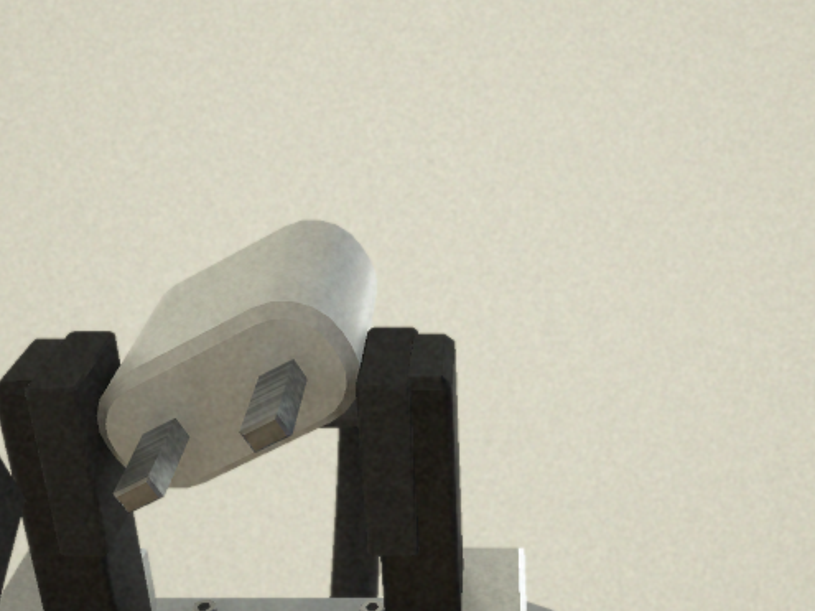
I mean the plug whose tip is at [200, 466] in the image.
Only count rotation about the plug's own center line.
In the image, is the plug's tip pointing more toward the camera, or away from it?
Toward
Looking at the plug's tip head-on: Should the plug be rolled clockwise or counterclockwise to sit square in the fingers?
Clockwise
